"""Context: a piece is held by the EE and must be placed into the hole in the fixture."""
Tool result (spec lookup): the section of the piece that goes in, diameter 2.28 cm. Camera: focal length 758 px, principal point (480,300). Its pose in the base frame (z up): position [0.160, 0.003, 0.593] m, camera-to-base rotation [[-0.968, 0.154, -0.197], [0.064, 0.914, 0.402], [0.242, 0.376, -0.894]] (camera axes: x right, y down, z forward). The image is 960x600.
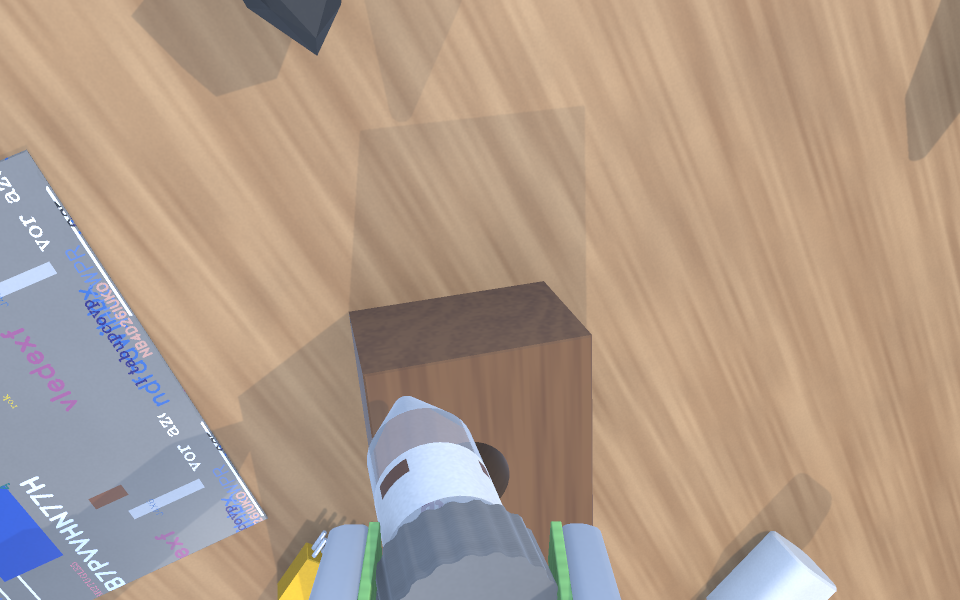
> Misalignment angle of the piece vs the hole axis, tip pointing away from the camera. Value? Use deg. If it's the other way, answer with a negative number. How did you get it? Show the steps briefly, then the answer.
Tip at (405,406)
50 mm back along its center line: (450,548)
If it were straight, that would be at (449,548)
The difference has a component of 0.0 px away from the camera
At about 4.38 px/mm, that's 0.0 / 4.38 = 0.0 mm
Its rear end leans asin(0.0 / 50) = 0° that way
Answer: 0

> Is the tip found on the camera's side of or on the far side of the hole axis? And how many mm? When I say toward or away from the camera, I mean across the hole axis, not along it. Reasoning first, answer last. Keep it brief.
Tip at (405,406), hole at (465,481)
Gap along the axis ≈ 7.2 mm
Pushed straight in, it lands at (401,391)
Its miss has a component of 106.1 px towards the camera
Scale that way ≈ 3.29 px/mm
Offset = 106.1 / 3.29 = 32.2 mm
Answer: Camera's side, 32.2 mm

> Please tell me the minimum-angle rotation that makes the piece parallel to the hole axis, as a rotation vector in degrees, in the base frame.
[0, 0, 0]

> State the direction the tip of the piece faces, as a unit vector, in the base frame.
[0.00, 0.00, -1.00]

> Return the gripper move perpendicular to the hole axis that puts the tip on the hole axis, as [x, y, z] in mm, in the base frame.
[-13.9, 30.2, 0.0]

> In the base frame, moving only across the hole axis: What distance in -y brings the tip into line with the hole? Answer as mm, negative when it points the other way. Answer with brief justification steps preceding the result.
Move right ≈ 7.8 mm, along [-0.98, -0.19, 0.00]
Move away from the camera ≈ 32.3 mm, along [-0.19, 0.98, 0.00]
y: 7.8 × -0.19 + 32.3 × 0.98 = 30.2 mm
Answer: -30.2

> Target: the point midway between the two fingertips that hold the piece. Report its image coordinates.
(465,540)

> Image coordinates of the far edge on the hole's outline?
(476,515)

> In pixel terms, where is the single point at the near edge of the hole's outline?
(453,445)

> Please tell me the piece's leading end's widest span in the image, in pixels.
24 px

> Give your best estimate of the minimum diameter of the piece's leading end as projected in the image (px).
21 px

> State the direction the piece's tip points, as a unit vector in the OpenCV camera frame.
[-0.24, -0.38, 0.89]

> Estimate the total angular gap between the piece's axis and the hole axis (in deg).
0°
